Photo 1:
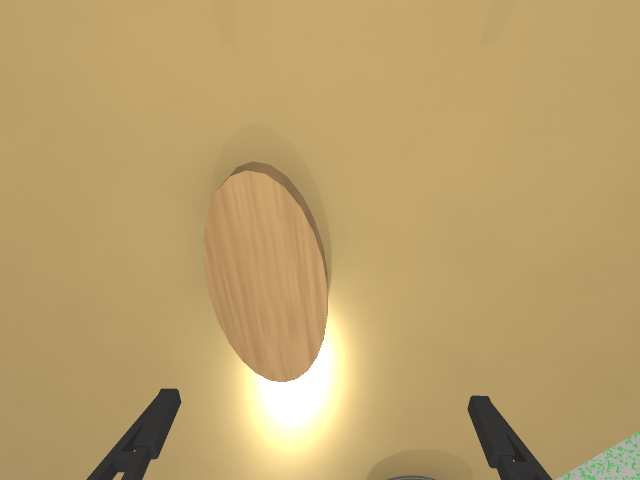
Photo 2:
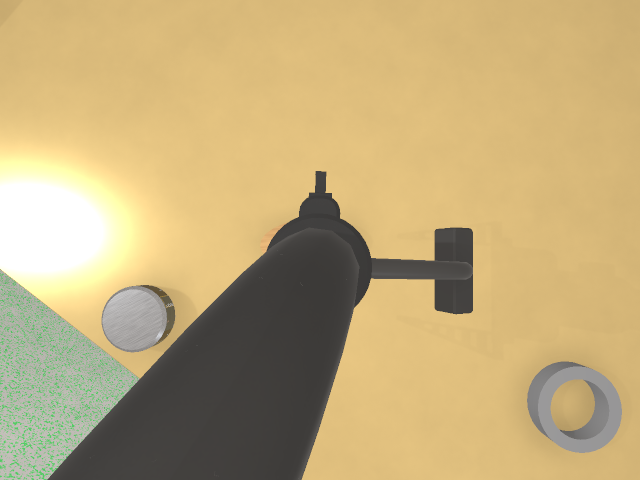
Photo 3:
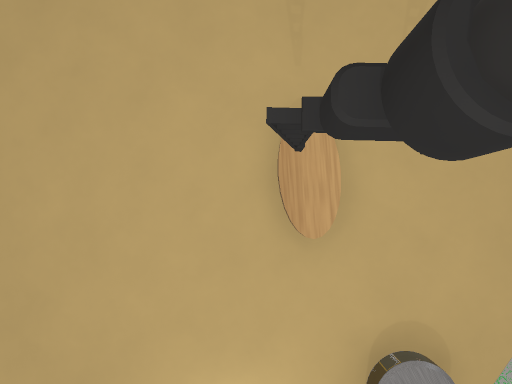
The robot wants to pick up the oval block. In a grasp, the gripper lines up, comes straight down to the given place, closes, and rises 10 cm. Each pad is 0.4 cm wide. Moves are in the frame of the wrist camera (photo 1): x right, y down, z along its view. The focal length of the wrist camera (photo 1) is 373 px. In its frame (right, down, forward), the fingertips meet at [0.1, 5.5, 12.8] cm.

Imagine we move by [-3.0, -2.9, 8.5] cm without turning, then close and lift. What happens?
It's held firmly, and lifts cleanly.
